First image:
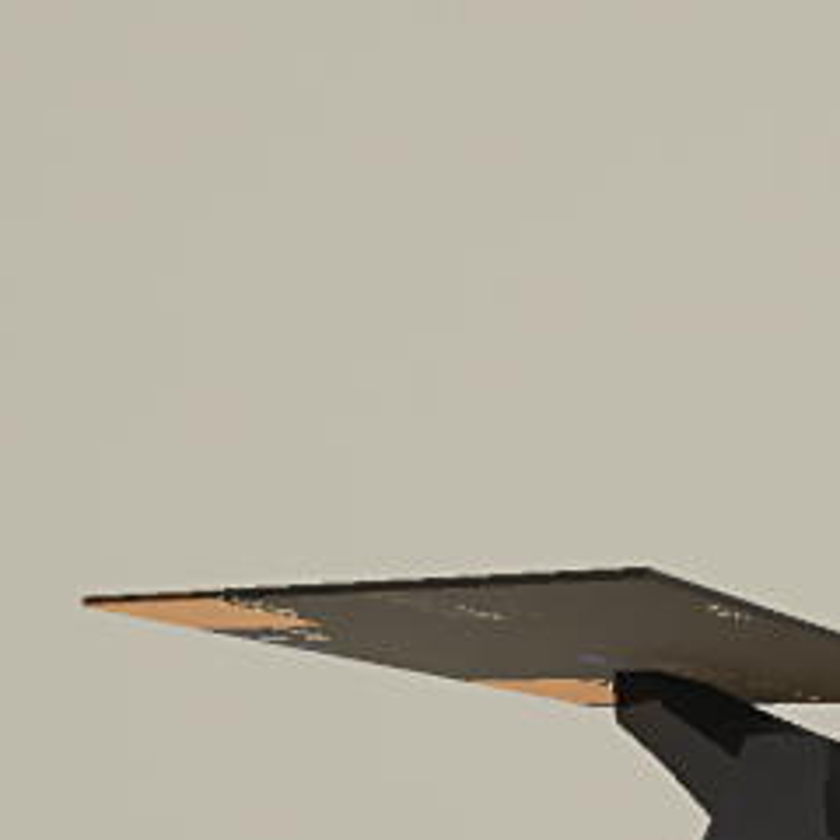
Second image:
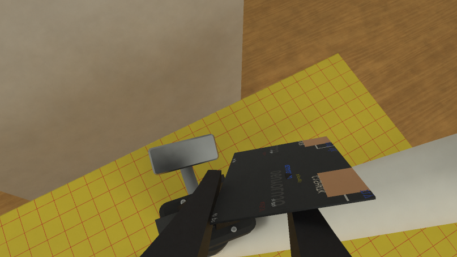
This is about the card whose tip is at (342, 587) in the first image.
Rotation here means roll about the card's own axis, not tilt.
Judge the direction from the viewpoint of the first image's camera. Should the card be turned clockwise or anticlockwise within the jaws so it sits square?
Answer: Anticlockwise

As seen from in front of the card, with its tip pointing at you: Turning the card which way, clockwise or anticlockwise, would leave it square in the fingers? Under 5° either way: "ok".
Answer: Anticlockwise

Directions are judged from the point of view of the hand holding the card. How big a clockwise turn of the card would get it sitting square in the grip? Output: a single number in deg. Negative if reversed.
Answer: 13.7
